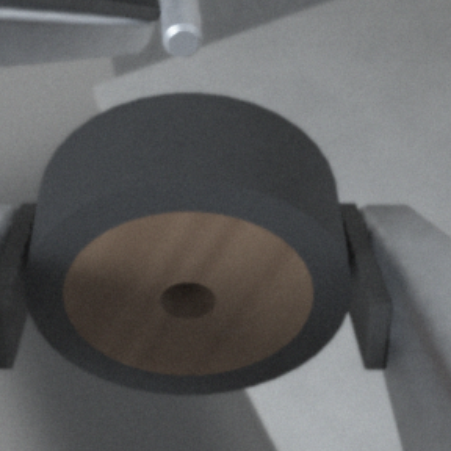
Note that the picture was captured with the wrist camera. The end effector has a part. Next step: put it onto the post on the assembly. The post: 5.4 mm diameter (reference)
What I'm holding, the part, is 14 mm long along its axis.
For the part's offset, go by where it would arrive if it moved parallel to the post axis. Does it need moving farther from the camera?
No.
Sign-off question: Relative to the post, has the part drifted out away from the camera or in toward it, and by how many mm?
Out away from the camera, 3.6 mm
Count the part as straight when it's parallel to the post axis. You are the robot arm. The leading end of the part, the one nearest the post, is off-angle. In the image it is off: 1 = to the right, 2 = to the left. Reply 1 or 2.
1
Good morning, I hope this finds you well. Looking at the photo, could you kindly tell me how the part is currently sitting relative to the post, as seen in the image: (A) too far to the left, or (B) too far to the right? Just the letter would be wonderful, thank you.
A
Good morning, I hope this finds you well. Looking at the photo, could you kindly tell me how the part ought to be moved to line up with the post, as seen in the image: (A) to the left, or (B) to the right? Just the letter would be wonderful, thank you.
B
